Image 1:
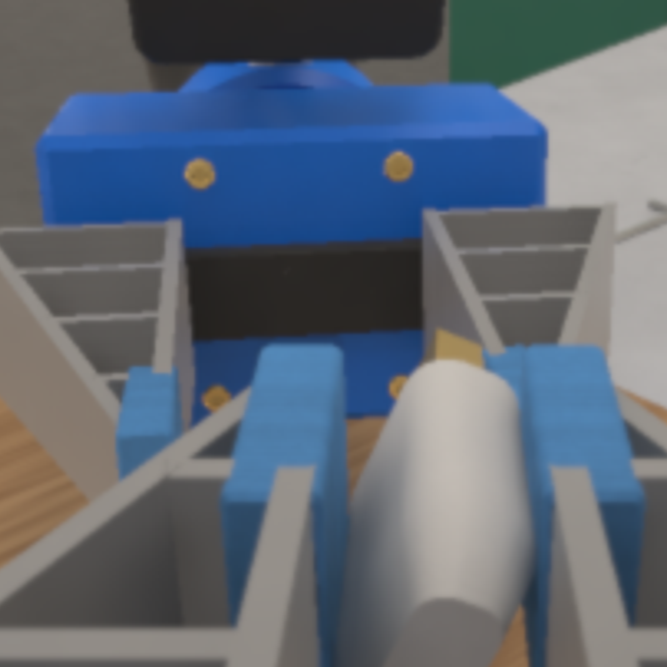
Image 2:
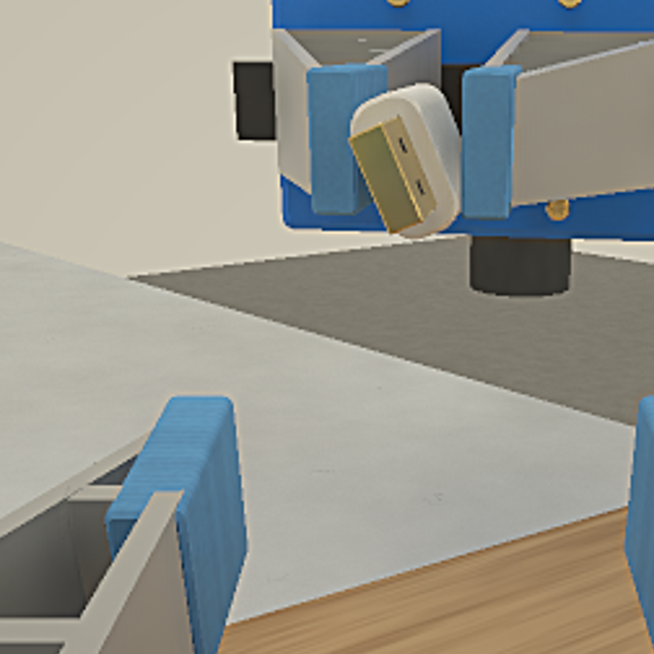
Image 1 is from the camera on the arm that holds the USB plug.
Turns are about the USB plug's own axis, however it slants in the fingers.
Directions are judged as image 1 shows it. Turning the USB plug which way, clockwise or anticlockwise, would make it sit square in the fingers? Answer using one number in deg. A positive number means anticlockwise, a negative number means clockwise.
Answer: 24
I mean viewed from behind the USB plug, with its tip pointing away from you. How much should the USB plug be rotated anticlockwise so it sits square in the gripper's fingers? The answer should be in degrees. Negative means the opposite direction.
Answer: 24
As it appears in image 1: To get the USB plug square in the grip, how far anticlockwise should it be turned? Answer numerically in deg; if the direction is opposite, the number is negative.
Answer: 24
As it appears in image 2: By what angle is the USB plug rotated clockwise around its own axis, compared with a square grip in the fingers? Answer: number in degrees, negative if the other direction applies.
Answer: -24
